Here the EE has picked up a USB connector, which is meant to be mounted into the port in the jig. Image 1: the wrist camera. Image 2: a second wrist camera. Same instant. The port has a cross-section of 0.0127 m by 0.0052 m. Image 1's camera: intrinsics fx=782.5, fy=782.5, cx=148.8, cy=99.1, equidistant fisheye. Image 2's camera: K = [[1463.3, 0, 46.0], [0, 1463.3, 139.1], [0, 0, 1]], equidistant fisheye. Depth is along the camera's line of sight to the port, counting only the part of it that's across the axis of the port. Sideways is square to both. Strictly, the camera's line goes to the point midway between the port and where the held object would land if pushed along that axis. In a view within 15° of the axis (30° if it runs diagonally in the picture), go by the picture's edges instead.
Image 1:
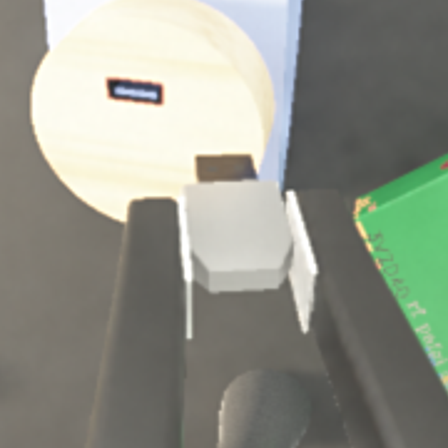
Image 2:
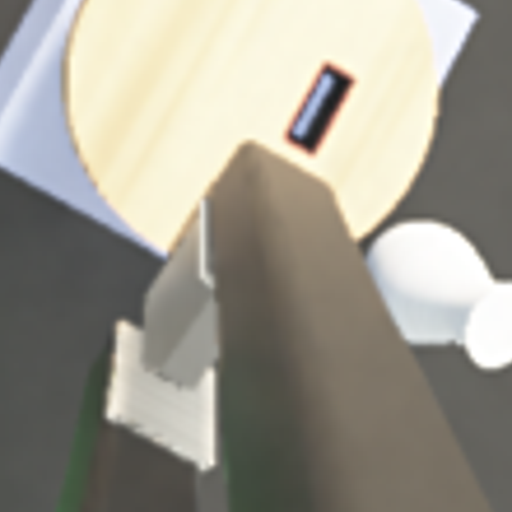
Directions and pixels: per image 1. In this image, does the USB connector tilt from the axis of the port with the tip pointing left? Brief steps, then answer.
Tip at (222, 162)
30 mm back along its center line: (240, 255)
If it were straight, that would be at (184, 251)
The difference has a component of 49.5 px right
At about 5.64 px/mm, that's 49.5 / 5.64 = 8.8 mm
Its tail end leans asin(8.8 / 30) = 17° that way, so its tip points left
=> yes
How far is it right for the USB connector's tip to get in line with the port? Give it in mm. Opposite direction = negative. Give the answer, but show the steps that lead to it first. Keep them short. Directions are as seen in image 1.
Tip at (222, 162), port at (134, 91)
Gap along the axis ≈ 9.6 mm
Pushed straight in, it lands at (232, 139)
Its miss has a component of 108.7 px right
Scale that way ≈ 4.6 px/mm
Offset = 108.7 / 4.6 = 23.6 mm
=> -23.6
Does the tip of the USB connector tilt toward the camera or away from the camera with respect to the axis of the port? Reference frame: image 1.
away
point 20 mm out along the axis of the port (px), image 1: (103, 136)
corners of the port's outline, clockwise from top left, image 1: (106, 77), (162, 83), (163, 105), (108, 98)
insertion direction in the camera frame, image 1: [0.30, -0.46, 0.84]
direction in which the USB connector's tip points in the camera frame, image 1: [-0.02, -0.48, 0.88]
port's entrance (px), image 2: (319, 108)
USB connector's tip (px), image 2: (204, 219)
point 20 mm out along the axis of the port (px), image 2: (357, 115)
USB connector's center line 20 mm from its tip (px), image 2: (204, 281)
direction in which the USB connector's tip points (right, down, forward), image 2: [0.10, -0.33, 0.94]
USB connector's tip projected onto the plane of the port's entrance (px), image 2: (193, 211)
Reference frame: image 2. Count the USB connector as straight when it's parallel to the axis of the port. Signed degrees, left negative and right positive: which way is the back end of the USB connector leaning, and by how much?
-9°
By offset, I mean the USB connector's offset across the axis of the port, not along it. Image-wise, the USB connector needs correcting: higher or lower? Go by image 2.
Higher
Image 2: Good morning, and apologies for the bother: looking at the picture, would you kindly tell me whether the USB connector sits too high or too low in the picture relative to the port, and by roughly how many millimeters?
Too low, by 14.7 mm
